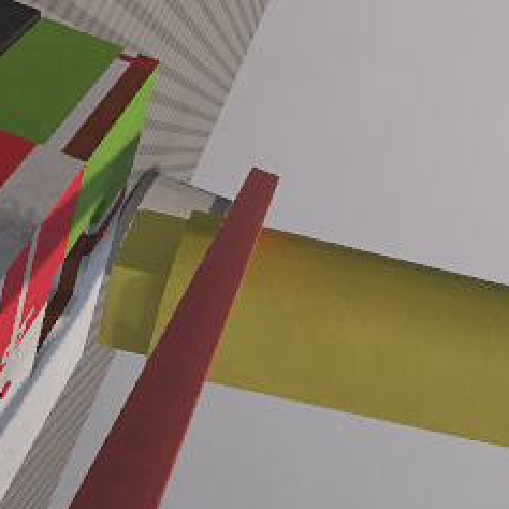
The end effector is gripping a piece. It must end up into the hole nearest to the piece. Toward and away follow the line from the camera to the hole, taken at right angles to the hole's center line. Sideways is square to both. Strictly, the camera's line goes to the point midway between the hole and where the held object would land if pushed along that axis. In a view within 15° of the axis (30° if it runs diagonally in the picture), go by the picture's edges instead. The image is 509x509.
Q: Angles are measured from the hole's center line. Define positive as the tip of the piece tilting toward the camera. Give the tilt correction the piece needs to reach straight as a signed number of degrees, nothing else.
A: -2

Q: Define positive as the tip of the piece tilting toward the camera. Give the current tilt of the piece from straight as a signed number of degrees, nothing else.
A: 2

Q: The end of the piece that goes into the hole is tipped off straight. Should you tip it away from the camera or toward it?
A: away

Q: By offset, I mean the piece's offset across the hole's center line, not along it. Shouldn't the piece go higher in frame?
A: No

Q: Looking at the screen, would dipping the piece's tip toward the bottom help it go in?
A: No

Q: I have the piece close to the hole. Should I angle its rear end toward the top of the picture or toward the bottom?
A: Bottom

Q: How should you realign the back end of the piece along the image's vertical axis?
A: Tilt it down
